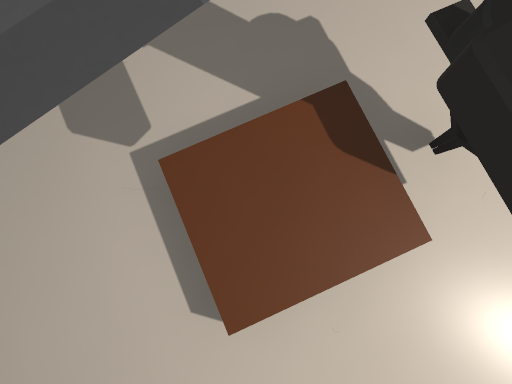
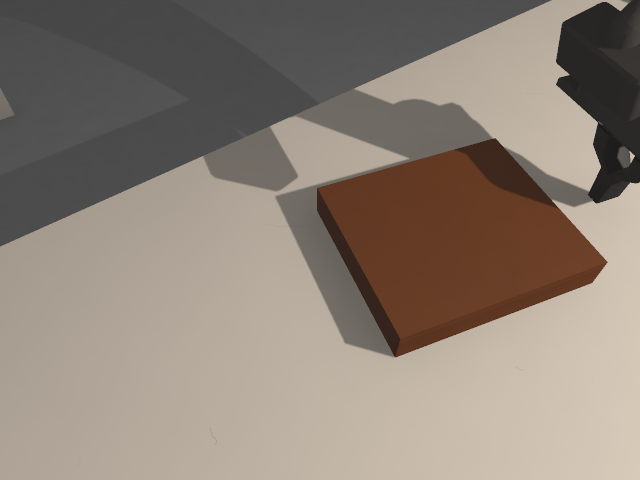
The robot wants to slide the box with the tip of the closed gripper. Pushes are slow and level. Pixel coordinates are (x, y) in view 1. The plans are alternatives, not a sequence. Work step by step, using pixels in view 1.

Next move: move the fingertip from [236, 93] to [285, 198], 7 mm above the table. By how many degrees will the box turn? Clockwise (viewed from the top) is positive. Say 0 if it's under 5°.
Center of mass: [289, 201]
Looking along the push, its line passes 1 mm right of the center of mass.
That leaves almost no lever to turn it.
Answer: 0

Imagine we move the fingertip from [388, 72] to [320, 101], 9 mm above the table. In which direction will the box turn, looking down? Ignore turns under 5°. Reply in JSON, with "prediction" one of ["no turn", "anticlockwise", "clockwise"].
Center of mass: [289, 201]
Looking along the push, its line passes 53 mm right of the center of mass.
Pushing on the right turns it counterclockwise.
Answer: {"prediction": "anticlockwise"}

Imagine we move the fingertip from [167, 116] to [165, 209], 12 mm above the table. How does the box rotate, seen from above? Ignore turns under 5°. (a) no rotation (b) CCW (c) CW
Center of mass: [289, 201]
Looking along the push, its line passes 78 mm right of the center of mass.
Pushing on the right turns it counterclockwise.
Answer: b

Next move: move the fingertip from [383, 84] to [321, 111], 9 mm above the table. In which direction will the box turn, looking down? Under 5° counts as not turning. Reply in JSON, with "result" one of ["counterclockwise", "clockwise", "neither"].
Center of mass: [289, 201]
Looking along the push, its line passes 47 mm right of the center of mass.
Pushing on the right turns it counterclockwise.
Answer: {"result": "counterclockwise"}

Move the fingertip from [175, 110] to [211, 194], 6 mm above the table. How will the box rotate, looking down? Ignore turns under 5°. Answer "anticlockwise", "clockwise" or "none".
Center of mass: [289, 201]
Looking along the push, its line passes 44 mm right of the center of mass.
Pushing on the right turns it counterclockwise.
Answer: anticlockwise

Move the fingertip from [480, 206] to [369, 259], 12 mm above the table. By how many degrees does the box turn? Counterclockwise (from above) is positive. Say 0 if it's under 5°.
Center of mass: [289, 201]
Looking along the push, its line passes 52 mm left of the center of mass.
Pushing on the left turns it clockwise.
Answer: -18

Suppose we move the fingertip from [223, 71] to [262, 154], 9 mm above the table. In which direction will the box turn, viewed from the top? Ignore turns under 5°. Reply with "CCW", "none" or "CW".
Center of mass: [289, 201]
Looking along the push, its line passes 3 mm right of the center of mass.
That leaves almost no lever to turn it.
Answer: none

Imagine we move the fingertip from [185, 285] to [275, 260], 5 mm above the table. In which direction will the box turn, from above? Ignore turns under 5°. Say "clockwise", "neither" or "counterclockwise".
Center of mass: [289, 201]
Looking along the push, its line passes 33 mm right of the center of mass.
Pushing on the right turns it counterclockwise.
Answer: counterclockwise
